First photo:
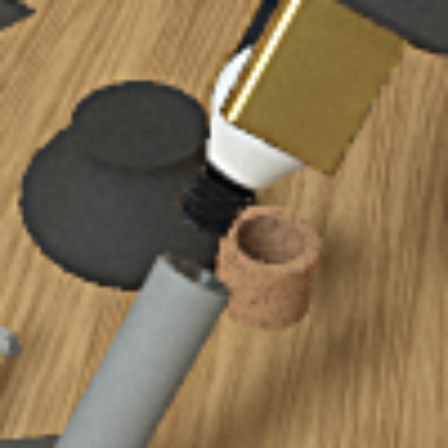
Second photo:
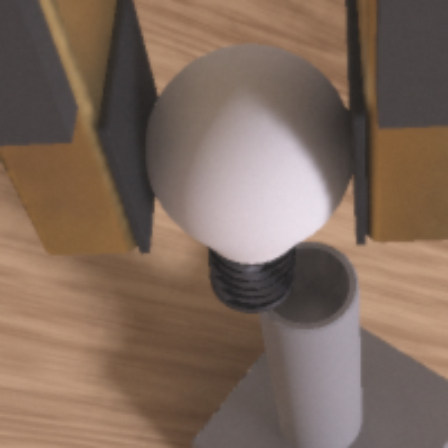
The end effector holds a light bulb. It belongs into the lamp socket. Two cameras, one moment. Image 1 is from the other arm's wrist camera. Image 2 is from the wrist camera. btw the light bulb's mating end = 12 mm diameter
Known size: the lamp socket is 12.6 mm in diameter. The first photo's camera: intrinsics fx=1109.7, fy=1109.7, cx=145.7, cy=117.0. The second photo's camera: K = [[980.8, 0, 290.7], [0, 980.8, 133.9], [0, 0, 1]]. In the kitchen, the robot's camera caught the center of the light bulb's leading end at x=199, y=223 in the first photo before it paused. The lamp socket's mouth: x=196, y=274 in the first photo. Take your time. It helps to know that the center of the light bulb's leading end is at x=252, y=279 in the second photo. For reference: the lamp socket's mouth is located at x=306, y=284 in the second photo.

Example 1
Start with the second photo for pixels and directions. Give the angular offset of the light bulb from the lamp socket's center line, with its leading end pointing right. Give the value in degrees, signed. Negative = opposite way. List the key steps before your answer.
Leading end at x=252, y=279
30 mm back along its center line: x=250, y=130
If it were straight, that would be at x=227, y=146
The difference has a component of 24.8 px right
At about 8.72 px/mm, that's 24.8 / 8.72 = 2.8 mm
Its tail end leans asin(2.8 / 30) = 5° that way, so its leading end points left
Answer: -5
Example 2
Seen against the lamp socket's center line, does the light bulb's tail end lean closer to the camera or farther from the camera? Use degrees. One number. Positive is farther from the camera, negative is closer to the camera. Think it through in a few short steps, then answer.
If it were straight, the light bulb would be seen about 31° from end-on
It's seen about 35° from end-on
Its tail end leans 35 - 31 = 4° farther from the camera, so its leading end points closer to the camera
Answer: 4
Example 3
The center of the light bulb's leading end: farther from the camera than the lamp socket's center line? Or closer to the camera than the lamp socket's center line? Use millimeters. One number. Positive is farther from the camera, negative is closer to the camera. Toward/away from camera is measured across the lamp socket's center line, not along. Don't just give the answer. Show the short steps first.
The second photo: leading end at x=252, y=279, lamp socket at x=306, y=284
The first photo: leading end at x=199, y=223, lamp socket at x=196, y=274
Let g be the gap along the axis, d the offset away from the second photo's camera, and s the offset to the right in the second photo
s ≈ -7.5 mm
In the second photo it looks 1.5 mm out along the axis: 0.5 g + 0.87 d + 0.05 s = 1.5
In the first photo it looks 8.6 mm out along the axis: 0.98 g + 0.06 d - 0.2 s = 8.6
Solving: g = 7.4 mm, d = -2.1 mm
Answer: -2.1
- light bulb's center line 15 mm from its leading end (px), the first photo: x=243, y=158
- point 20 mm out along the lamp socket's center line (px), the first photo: x=249, y=179
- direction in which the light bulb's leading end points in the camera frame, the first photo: [-0.54, 0.82, 0.19]
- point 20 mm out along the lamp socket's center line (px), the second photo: x=298, y=207
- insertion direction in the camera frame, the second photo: [0.07, 0.62, 0.78]
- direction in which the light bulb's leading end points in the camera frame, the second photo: [-0.02, 0.68, 0.73]
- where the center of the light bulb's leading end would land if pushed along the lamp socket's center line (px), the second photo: x=257, y=305
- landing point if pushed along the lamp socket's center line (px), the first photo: x=181, y=256
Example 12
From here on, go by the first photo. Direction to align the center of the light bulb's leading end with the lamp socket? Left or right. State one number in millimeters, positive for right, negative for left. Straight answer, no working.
4.1
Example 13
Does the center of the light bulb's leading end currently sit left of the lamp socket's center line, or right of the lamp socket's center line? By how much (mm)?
left, 4.1 mm
